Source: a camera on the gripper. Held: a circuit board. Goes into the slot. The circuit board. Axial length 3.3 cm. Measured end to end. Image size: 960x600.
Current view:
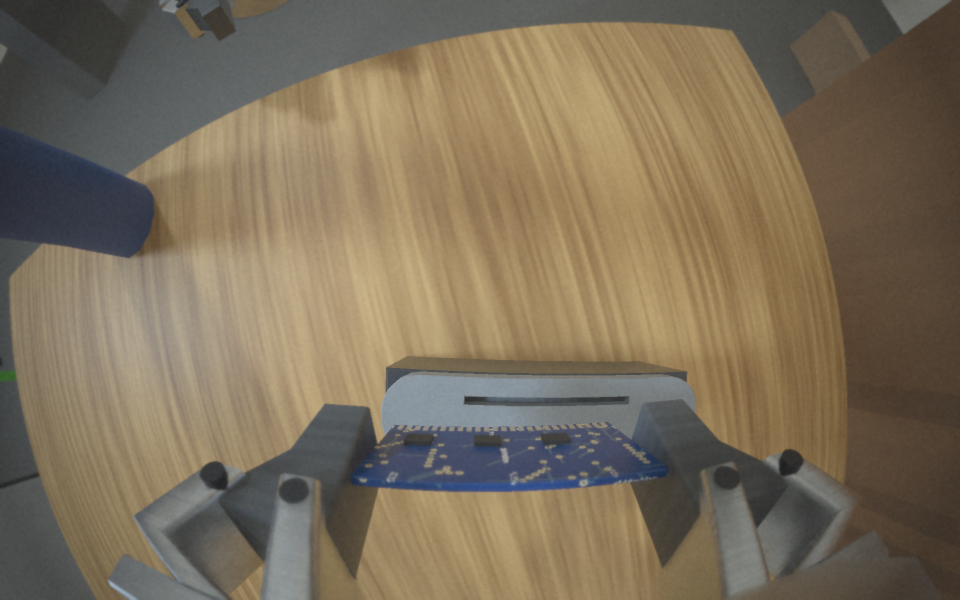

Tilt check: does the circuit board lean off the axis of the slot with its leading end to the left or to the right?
right

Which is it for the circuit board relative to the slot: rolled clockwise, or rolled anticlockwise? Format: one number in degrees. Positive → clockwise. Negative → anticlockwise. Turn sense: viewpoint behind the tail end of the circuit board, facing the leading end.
-2

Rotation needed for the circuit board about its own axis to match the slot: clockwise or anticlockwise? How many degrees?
clockwise, 2°

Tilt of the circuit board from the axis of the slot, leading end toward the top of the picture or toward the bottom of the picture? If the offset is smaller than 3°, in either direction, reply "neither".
neither

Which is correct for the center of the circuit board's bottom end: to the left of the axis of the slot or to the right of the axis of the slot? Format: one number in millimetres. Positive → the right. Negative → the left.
-17.1

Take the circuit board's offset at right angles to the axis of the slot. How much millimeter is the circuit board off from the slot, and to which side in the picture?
17.1 mm to the left

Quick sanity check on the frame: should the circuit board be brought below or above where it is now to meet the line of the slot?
Above

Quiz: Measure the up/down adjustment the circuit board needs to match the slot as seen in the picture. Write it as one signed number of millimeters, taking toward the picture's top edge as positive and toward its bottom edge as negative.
+1.0 mm

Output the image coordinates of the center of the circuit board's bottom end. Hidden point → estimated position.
(502, 429)

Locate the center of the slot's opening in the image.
(551, 402)

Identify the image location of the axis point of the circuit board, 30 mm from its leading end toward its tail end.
(513, 480)

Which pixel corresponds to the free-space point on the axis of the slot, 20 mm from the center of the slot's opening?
(567, 418)

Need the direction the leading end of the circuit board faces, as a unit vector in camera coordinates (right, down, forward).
[0.00, 0.06, 1.00]

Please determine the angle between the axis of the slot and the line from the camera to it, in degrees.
17°

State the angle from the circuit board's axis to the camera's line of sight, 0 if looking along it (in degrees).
17°

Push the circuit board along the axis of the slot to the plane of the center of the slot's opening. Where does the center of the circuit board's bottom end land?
(495, 406)

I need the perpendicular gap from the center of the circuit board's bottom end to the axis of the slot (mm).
17.1 mm
